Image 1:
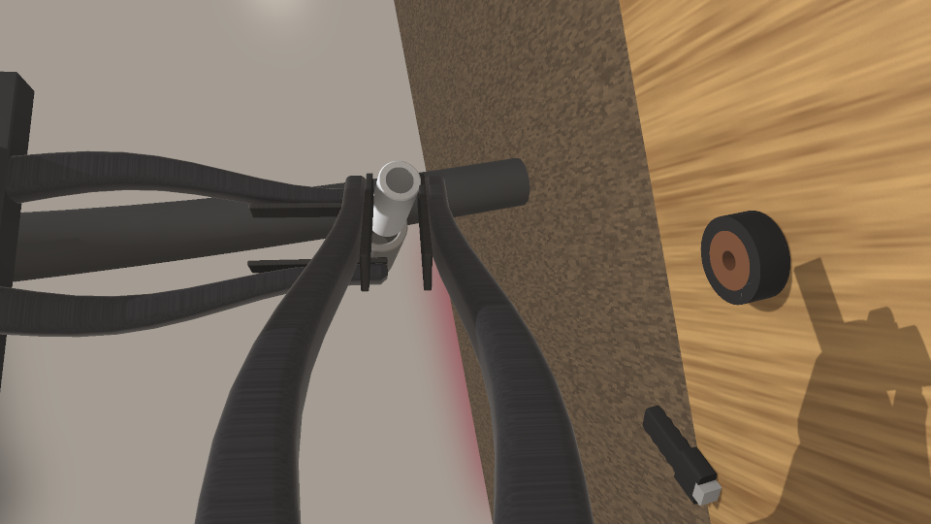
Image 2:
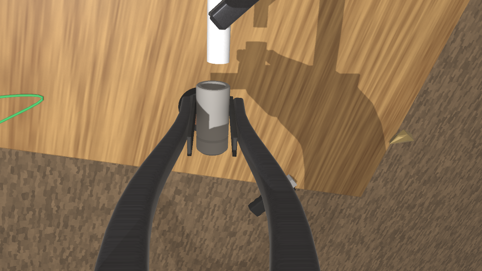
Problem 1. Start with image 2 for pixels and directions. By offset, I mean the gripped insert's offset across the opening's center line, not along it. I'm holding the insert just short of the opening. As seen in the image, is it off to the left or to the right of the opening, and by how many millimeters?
To the right, 2 mm
